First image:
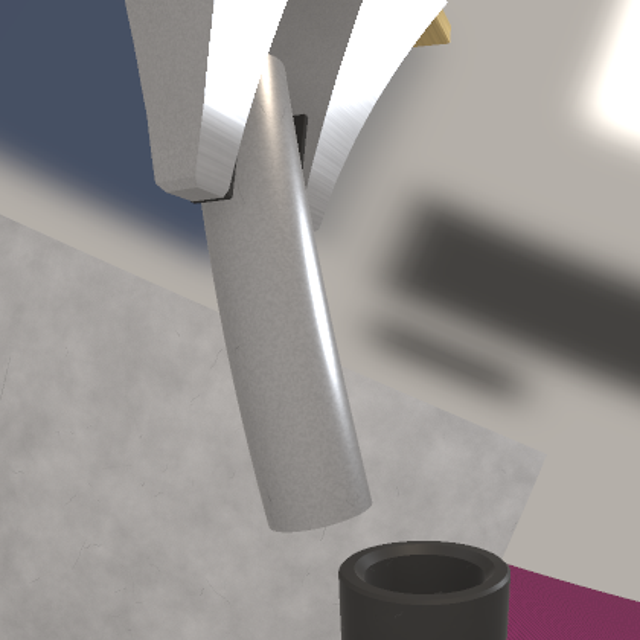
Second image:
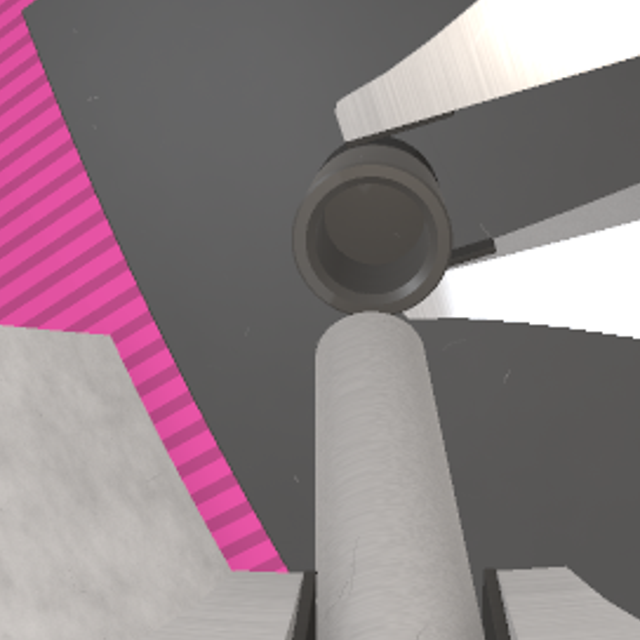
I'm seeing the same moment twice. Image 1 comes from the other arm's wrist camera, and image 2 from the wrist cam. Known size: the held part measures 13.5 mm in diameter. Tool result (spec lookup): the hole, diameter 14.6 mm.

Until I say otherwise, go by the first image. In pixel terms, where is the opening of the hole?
(424,566)
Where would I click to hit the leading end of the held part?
(320,513)
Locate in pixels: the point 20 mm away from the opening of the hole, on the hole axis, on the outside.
(425,399)
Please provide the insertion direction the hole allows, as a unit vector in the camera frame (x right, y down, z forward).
[0.00, 1.00, 0.04]
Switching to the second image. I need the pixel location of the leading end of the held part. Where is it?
(370,358)
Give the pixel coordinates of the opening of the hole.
(371,241)
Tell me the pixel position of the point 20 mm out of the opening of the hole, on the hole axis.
(366,285)
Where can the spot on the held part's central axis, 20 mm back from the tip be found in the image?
(380,459)
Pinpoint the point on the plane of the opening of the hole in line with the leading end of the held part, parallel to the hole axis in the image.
(371,344)
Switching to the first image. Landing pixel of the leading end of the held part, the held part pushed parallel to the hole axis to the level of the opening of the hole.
(321,552)
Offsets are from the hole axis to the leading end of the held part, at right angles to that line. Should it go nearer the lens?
Yes
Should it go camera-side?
Yes.
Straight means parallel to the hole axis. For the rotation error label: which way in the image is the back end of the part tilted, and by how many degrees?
Left, 12°
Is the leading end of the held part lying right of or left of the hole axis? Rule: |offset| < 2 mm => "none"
left
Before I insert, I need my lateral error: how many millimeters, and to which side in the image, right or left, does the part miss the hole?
12.6 mm, left
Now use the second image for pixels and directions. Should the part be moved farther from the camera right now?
No
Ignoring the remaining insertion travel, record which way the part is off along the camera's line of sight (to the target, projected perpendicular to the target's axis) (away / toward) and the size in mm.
Away, 13.7 mm
